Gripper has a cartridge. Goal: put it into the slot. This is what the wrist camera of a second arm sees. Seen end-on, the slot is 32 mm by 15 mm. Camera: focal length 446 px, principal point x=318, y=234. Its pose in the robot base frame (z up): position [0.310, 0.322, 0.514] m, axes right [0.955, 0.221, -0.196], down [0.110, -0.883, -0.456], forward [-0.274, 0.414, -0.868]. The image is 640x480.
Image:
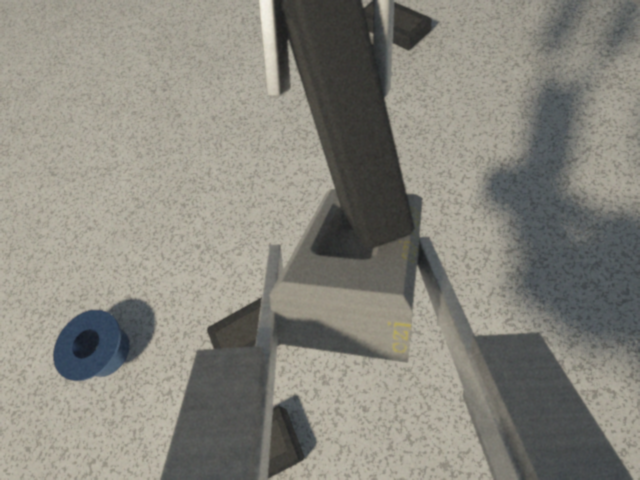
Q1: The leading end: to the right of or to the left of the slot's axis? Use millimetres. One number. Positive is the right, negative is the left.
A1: 6.6
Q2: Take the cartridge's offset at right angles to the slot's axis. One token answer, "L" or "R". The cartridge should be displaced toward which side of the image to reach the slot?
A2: L
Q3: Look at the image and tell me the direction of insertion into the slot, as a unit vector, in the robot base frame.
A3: [0.00, -0.56, -0.83]
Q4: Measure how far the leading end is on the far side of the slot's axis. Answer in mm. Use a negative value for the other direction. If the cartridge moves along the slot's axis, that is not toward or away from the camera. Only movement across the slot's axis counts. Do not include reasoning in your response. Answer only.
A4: -0.8
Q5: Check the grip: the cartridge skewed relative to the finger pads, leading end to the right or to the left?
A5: right
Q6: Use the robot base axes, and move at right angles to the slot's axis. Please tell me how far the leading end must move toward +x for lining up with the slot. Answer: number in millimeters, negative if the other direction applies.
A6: -6.6
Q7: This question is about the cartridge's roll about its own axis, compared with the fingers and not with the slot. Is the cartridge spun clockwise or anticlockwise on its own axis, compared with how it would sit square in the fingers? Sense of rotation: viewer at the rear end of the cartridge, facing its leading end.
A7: anticlockwise
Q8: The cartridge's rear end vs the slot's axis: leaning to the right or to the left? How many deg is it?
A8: 15° left
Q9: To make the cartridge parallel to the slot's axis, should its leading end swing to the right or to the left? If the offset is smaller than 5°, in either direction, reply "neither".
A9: left
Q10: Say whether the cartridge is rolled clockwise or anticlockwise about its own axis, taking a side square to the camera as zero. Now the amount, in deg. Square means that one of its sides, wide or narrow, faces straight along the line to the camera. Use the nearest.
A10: 10° anticlockwise
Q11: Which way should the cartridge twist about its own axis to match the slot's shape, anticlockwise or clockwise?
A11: clockwise
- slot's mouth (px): x=352, y=226
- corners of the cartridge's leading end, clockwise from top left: x=345, y=209, x=378, y=197, x=411, y=234, x=370, y=249
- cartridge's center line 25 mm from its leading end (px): x=352, y=137
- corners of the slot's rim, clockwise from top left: x=337, y=201, x=384, y=204, x=370, y=257, x=313, y=252
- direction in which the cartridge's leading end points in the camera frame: [0.29, 0.84, 0.45]
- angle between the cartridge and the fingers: 15°
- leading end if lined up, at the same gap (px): x=352, y=219
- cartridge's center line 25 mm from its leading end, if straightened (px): x=377, y=134
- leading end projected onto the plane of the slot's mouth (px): x=375, y=227
